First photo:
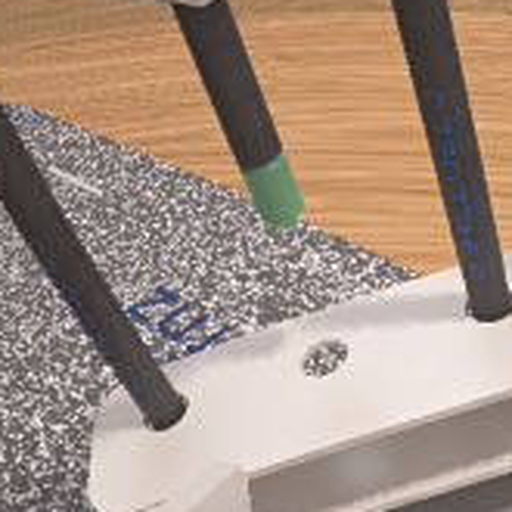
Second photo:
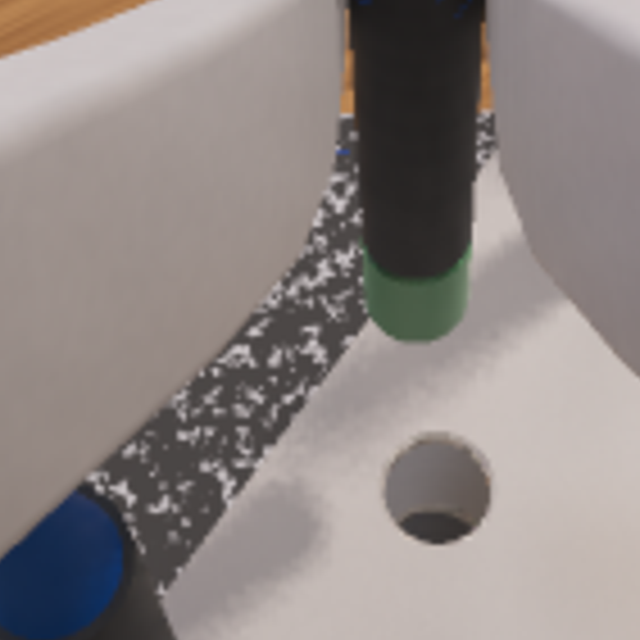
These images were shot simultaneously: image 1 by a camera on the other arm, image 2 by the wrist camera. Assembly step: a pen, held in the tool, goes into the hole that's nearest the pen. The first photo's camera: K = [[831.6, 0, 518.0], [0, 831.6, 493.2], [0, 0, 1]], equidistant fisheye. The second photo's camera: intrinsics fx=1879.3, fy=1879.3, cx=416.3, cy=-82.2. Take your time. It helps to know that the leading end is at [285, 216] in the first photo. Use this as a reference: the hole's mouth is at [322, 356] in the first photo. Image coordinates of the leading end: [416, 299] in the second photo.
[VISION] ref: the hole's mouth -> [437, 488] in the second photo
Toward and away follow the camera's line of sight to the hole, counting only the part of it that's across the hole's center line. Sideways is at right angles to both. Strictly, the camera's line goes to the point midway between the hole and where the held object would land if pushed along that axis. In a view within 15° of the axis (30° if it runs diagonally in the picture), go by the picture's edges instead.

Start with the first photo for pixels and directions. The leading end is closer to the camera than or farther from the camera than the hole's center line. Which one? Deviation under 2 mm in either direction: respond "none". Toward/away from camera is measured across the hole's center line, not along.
Farther
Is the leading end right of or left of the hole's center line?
Right
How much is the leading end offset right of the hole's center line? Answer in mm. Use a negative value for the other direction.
3.6
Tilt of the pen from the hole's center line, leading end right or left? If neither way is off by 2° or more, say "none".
none
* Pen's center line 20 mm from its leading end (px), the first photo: [241, 109]
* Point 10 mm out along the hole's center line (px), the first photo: [304, 316]
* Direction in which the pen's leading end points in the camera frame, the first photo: [0.15, 0.56, 0.81]
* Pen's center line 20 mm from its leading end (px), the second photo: [416, 170]
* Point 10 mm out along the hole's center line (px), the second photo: [438, 447]
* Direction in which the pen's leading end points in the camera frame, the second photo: [0.00, 0.57, 0.82]
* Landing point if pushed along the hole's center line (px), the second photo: [416, 431]
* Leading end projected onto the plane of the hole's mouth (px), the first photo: [336, 336]
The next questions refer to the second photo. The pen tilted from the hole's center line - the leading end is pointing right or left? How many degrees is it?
0°
